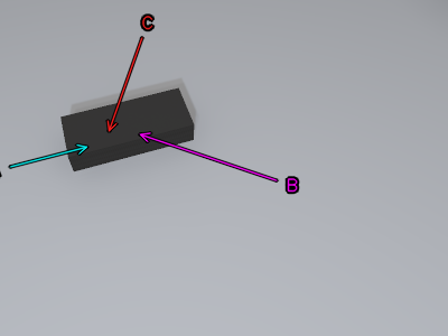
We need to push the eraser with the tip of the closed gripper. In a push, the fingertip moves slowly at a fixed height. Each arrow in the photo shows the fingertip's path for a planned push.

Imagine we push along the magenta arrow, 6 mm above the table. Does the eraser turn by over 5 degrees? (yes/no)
yes
